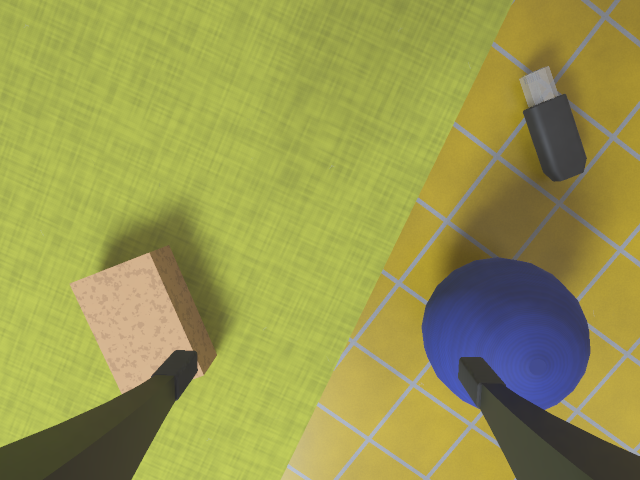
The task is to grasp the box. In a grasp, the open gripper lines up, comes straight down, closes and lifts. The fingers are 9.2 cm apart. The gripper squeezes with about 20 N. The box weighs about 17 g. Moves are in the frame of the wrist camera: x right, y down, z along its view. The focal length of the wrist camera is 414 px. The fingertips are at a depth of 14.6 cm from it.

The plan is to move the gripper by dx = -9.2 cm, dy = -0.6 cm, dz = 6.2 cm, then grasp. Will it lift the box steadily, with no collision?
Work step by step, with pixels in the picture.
Open fingertips: (53, 314) and (233, 318)
Their height above the table: 1.7 cm
Way in: clear.
The fingers overlap it by 0.7 cm from their tips.
Width at the pads: 4.8 cm
Once gripped, the pads press on it about 20° from head-on.
Weight: about 17 g
Center of mass: (148, 321), 0.5 cm horizontally from the middle of where it's gripped
The pads can hold that.
Answer: Yes
